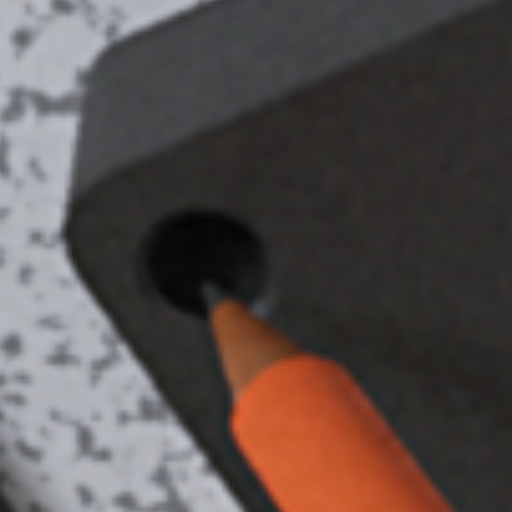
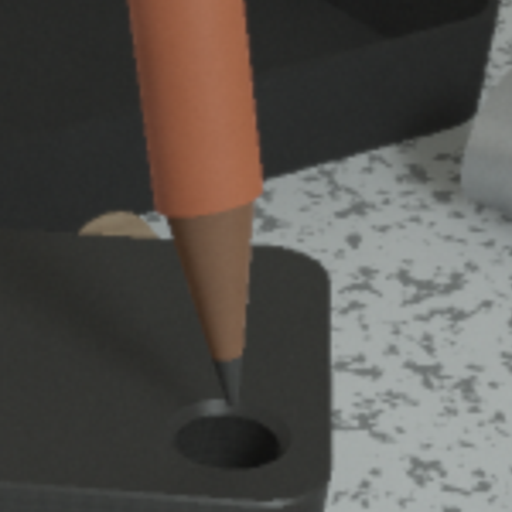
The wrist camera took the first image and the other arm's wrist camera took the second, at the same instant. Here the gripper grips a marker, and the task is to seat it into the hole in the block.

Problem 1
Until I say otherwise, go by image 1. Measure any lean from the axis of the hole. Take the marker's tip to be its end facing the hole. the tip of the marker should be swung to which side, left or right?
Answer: right
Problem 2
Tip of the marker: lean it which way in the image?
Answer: Right
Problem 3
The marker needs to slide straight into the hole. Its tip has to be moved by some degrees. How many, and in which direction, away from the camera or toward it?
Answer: 5 degrees, away from the camera.
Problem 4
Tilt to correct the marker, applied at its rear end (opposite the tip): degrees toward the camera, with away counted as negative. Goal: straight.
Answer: 5°
